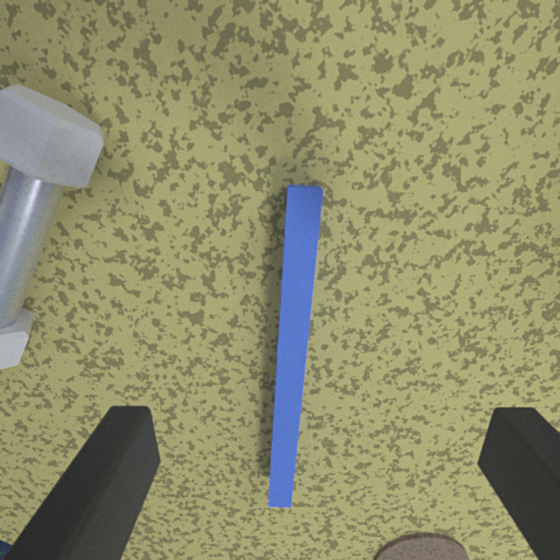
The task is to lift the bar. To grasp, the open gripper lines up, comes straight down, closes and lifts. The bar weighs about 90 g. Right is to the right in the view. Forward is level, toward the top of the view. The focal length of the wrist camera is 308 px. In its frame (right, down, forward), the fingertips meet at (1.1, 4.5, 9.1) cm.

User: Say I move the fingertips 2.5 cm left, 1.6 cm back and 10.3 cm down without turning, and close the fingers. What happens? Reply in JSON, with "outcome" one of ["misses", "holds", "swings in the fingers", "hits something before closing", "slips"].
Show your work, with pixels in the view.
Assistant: Open fingertips: (184, 318) and (335, 318)
Their height above the table: 1.3 cm
Way in: clear.
The fingers overlap it by 1.0 cm from their tips.
Width at the pads: 1.8 cm
Once gripped, the pads press on it head-on.
Weight: about 90 g
Center of mass: (289, 370), 4.0 cm horizontally from the middle of where it's gripped
The pads can hold that.
Answer: {"outcome": "holds"}

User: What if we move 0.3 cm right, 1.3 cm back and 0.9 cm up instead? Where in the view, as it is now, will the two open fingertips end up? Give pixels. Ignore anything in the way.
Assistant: (161, 495) and (501, 498)

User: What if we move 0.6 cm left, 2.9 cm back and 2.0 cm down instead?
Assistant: (174, 446) and (418, 447)
